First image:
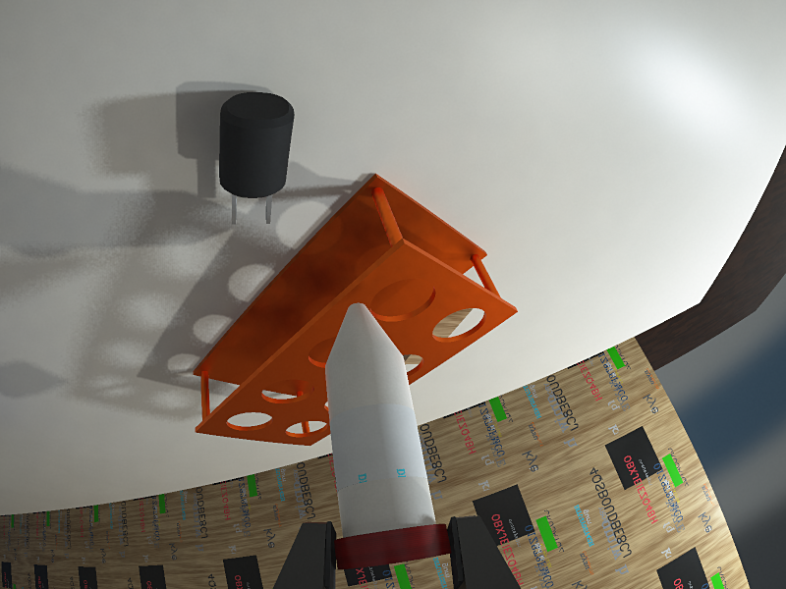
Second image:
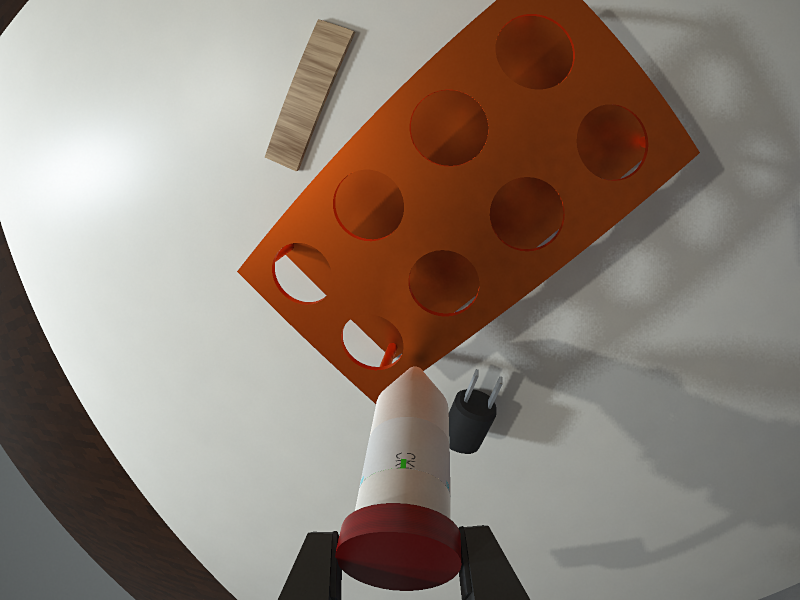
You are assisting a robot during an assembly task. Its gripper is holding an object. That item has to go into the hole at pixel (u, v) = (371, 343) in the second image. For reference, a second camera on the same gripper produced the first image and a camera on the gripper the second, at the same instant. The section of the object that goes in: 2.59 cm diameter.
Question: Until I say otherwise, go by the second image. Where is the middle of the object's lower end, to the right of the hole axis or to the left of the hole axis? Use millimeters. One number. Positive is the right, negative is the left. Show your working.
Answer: Tip at (415, 373), hole at (371, 343)
Gap along the axis ≈ 5.3 mm
Pushed straight in, it lands at (417, 366)
Its miss has a component of 50.6 px to the right
Scale that way ≈ 2.43 px/mm
Offset = 50.6 / 2.43 = 20.8 mm
=> 20.8
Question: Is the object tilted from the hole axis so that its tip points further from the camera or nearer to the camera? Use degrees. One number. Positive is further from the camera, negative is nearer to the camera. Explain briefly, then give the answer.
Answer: If it were straight, the object would be seen about 35° from end-on
It's seen about 34° from end-on
Its back end leans 35 - 34 = 1° nearer to the camera, so its tip points further from the camera
=> 1
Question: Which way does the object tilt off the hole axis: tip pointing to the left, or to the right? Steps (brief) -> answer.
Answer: Tip at (415, 373)
50 mm back along its center line: (407, 464)
If it were straight, that would be at (389, 462)
The difference has a component of 16.5 px to the right
At about 3.25 px/mm, that's 16.5 / 3.25 = 5.1 mm
Its back end leans asin(5.1 / 50) = 6° that way, so its tip points to the left
=> Left
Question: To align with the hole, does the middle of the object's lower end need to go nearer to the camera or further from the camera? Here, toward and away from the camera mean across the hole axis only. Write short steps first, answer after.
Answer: The second image: tip at (415, 373), hole at (371, 343)
The first image: tip at (357, 308), hole at (403, 301)
Let g be the gap along the axis, d the offset away from the second image's camera, and s the offset to the right in the second image
s ≈ 20.8 mm
In the second image it looks 3.2 mm out along the axis: 0.55 g + 0.83 d - 0.09 s = 3.2
In the first image it looks -3.1 mm out along the axis: 0.82 g - 0.48 d - 0.3 s = -3.1
Solving: g = 5.3 mm, d = 2.6 mm
=> Nearer
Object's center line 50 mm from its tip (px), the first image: (375, 443)
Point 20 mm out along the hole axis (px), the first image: (418, 344)
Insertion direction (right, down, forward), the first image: [-0.26, -0.77, 0.59]
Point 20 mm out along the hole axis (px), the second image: (358, 370)
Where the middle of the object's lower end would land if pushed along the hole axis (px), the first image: (354, 297)
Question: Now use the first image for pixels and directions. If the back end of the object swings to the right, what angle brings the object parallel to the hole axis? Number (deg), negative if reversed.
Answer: 6
